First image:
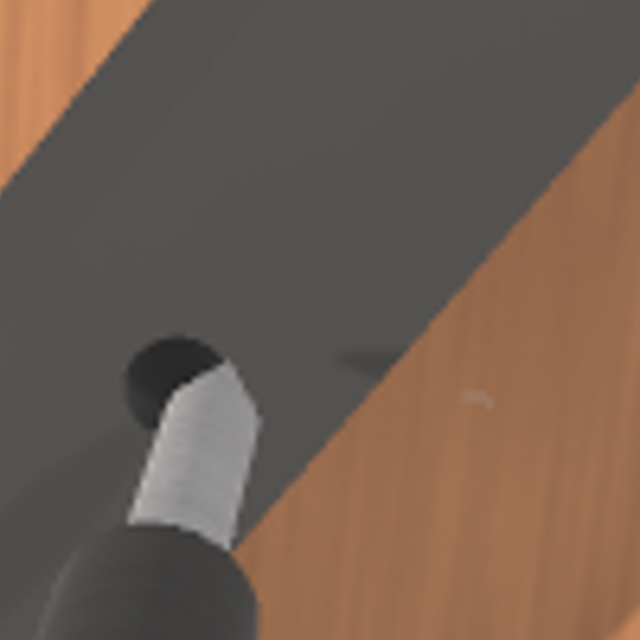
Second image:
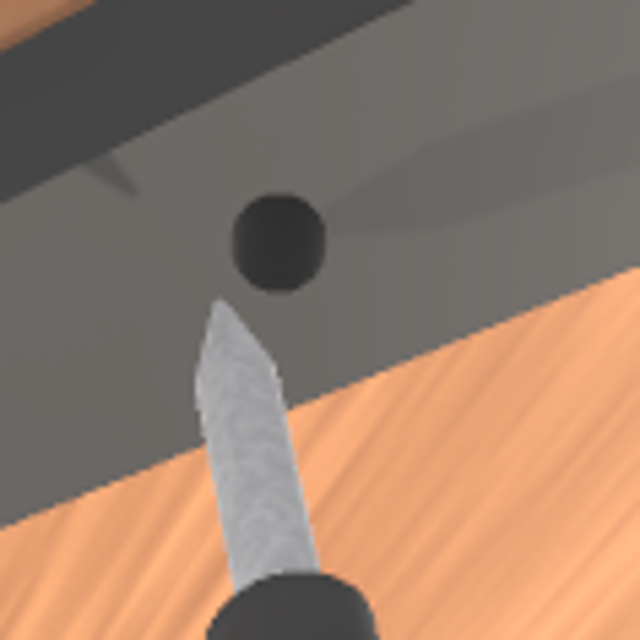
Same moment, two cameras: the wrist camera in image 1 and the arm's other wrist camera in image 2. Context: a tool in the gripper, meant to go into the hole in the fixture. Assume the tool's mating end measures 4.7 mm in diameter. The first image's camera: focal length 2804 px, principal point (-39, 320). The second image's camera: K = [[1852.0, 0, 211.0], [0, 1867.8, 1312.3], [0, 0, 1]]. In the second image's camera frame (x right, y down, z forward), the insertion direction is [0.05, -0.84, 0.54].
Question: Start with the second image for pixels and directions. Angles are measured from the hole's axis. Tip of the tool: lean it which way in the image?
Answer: Right
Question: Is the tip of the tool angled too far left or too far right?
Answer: Too far left
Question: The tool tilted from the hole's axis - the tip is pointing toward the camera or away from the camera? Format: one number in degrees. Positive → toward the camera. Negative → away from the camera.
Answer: +4
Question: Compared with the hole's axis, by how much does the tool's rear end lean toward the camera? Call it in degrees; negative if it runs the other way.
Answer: -4
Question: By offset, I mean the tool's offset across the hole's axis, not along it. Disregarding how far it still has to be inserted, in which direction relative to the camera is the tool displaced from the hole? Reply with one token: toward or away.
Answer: away
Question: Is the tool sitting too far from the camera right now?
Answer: Yes
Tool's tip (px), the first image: (226, 369)
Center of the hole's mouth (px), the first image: (177, 386)
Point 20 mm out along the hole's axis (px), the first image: (207, 550)
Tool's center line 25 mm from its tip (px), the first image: (163, 587)
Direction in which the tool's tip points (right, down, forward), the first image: [0.20, -0.37, 0.91]
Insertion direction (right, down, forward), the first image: [0.00, -0.36, 0.93]
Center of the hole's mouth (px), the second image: (278, 244)
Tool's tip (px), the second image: (220, 304)
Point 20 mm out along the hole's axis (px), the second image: (265, 445)
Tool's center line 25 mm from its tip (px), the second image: (282, 606)
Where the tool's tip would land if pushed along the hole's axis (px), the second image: (223, 266)
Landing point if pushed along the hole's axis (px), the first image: (219, 339)
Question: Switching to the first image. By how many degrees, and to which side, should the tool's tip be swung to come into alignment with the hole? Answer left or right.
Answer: 11 degrees, left
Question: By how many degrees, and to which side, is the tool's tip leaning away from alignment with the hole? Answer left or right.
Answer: 11 degrees, right
